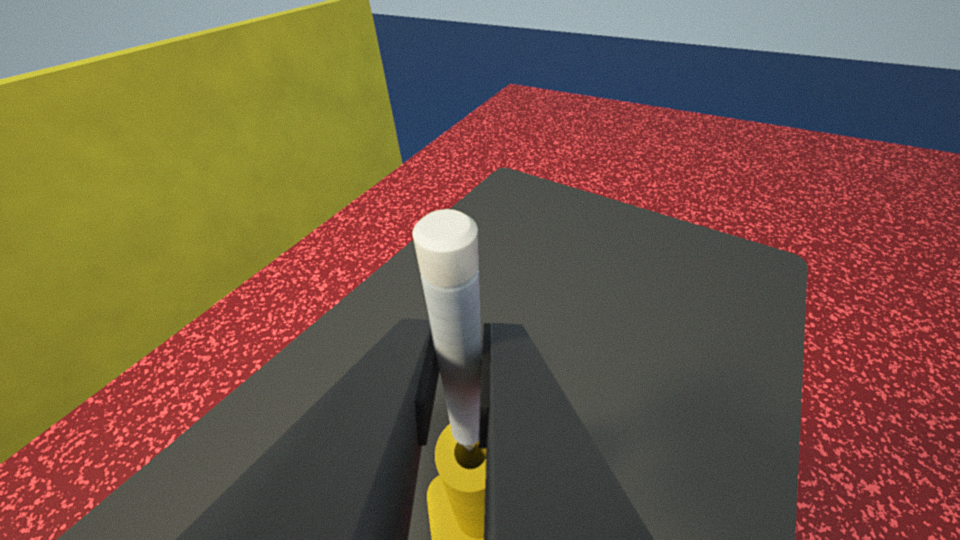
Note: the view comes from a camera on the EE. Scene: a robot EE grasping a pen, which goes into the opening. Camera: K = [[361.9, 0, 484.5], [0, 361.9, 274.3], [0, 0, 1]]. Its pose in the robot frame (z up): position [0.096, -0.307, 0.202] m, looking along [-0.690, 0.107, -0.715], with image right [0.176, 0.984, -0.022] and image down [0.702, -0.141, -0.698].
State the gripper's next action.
It's lined up and straight, so guide it straight in.
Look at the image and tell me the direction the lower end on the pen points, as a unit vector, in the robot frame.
[0.00, -0.01, -1.00]
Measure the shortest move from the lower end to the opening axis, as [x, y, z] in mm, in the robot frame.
[-0.3, 0.1, 0.0]
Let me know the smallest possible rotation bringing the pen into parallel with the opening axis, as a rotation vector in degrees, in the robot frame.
[1, 0, 0]
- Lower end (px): [470, 450]
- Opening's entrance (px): [470, 451]
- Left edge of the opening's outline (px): [454, 454]
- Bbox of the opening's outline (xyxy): [454, 434, 487, 469]
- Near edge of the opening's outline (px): [473, 469]
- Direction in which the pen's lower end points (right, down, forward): [0.01, 0.70, 0.72]
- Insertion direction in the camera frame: [0.02, 0.70, 0.72]
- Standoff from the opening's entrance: 2.1 mm
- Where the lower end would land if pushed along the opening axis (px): [470, 452]
